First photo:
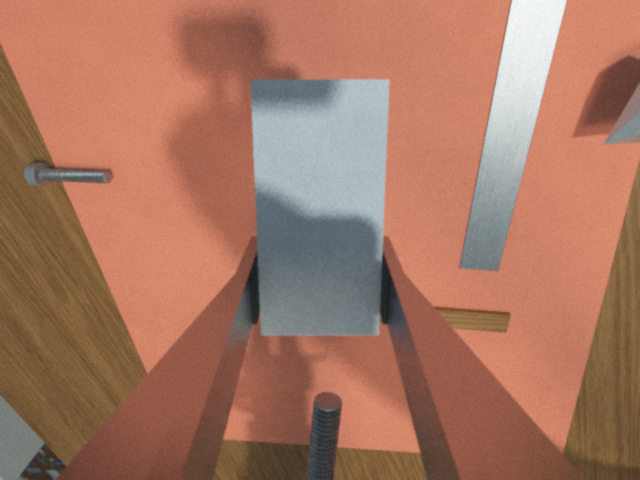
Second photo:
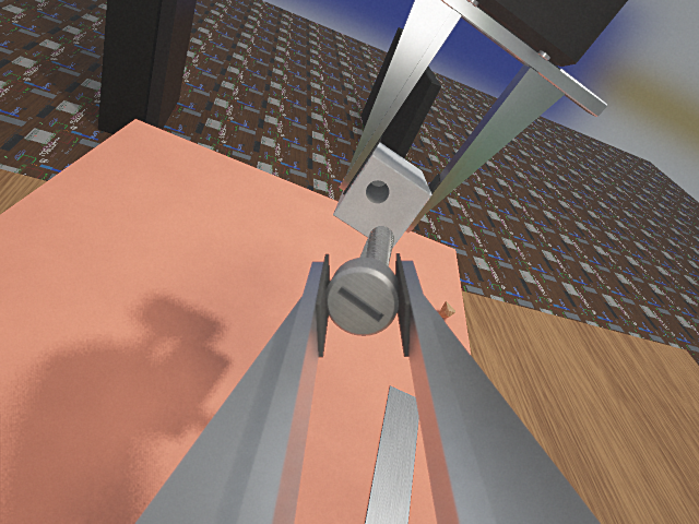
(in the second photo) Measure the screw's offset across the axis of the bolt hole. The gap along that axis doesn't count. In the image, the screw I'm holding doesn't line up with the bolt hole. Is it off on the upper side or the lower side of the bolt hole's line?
lower

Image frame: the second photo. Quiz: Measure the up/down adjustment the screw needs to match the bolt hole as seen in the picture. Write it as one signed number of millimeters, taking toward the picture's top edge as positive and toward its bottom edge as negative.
+10.6 mm

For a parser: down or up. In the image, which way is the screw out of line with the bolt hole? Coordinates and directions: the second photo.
down

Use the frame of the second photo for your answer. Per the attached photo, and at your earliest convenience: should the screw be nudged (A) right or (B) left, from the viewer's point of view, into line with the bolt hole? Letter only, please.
B

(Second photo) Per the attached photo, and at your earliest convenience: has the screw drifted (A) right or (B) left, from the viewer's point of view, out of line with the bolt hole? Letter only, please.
A

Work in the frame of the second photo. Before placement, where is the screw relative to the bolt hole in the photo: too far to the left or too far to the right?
It's too far to the right.

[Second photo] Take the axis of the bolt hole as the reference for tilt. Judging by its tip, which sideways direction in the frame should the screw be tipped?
Left

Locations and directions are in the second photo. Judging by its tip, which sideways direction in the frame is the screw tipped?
Right

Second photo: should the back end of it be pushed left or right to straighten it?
right

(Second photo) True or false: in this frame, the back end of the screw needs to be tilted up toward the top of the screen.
False
